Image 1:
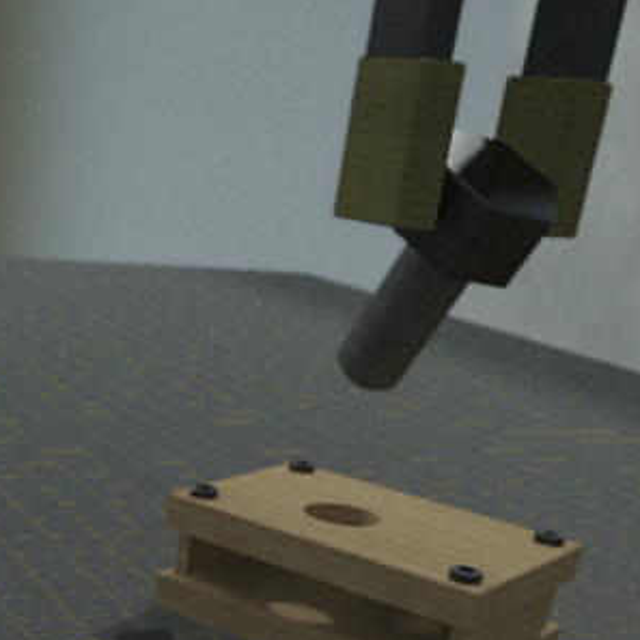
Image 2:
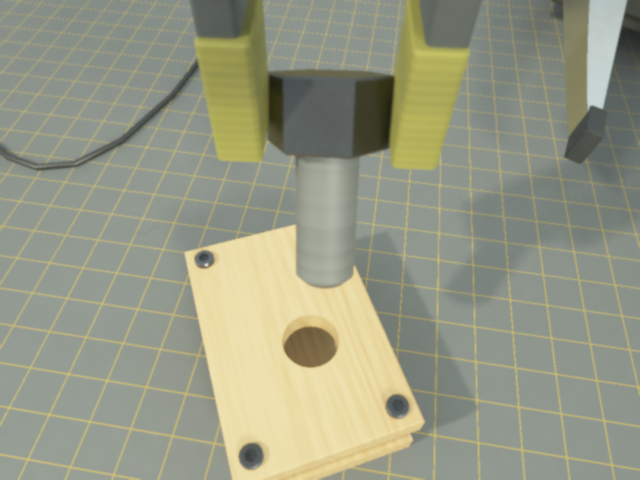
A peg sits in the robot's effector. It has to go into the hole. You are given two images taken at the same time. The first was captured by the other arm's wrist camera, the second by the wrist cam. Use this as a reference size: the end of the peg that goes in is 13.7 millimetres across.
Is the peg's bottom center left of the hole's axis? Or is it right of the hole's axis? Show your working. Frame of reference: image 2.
Bottom at (324, 279), hole at (310, 340)
Gap along the axis ≈ 30.1 mm
Pushed straight in, it lands at (321, 335)
Its miss has a component of 10.6 px right
Scale that way ≈ 3.52 px/mm
Offset = 10.6 / 3.52 = 3.0 mm
=> Right

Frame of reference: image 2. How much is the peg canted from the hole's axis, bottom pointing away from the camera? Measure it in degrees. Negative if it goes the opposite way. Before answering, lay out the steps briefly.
If it were straight, the peg would be seen about 32° from end-on
It's seen about 63° from end-on
Its top leans 63 - 32 = 31° away from the camera, so its bottom points towards the camera
=> -31

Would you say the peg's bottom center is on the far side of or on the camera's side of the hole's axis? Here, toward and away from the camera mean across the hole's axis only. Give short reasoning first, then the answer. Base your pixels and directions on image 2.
Image 2: bottom at (324, 279), hole at (310, 340)
Image 1: bottom at (362, 373), hole at (341, 514)
Let g be the gap along the axis, d the offset away from image 2's camera, and s the offset to the right in image 2
s ≈ 3.0 mm
In image 2 it looks 14.2 mm out along the axis: 0.42 g + 0.91 d - 0.02 s = 14.2
In image 1 it looks 28.1 mm out along the axis: 0.96 g - 0.2 d - 0.18 s = 28.1
Solving: g = 30.2 mm, d = 1.7 mm
=> Far side

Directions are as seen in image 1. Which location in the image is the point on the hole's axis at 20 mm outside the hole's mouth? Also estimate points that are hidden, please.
(359, 421)

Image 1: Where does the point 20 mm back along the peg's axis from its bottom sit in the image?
(417, 294)

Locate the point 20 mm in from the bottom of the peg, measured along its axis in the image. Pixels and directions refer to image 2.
(326, 198)

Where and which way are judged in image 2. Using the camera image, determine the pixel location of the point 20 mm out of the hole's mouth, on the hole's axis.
(311, 306)

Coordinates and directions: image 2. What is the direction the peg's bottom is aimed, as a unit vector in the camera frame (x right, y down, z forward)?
[-0.02, 0.92, 0.38]

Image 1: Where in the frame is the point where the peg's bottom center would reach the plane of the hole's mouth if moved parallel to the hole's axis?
(335, 518)

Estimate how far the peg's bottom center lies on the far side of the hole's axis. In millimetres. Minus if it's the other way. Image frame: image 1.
-3.4
